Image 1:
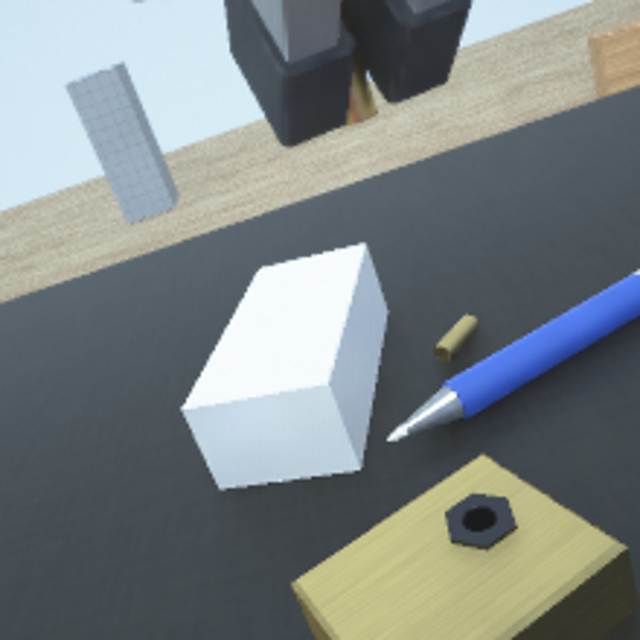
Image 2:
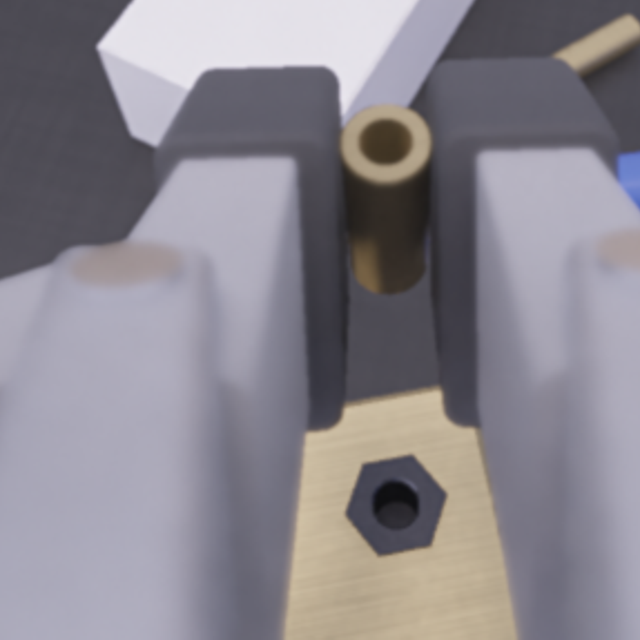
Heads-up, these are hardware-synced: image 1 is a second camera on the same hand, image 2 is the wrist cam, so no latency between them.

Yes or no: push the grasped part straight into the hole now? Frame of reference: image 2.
Yes. It's lined up and straight, so guide it straight in.
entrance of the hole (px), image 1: (479, 518)
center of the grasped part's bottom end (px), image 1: (358, 119)
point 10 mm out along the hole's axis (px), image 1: (467, 478)
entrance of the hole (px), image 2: (396, 503)
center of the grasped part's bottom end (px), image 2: (388, 258)
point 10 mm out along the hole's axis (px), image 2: (395, 484)
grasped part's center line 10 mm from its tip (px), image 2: (387, 200)
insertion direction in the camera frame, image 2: [0.03, 0.52, 0.85]
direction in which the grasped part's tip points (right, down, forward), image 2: [0.03, 0.52, 0.85]
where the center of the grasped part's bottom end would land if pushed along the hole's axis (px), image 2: (396, 503)
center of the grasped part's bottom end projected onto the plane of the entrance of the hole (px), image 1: (479, 518)

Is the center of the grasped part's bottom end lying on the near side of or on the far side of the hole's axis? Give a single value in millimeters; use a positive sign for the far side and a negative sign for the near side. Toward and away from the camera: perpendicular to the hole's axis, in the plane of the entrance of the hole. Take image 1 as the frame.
0.0
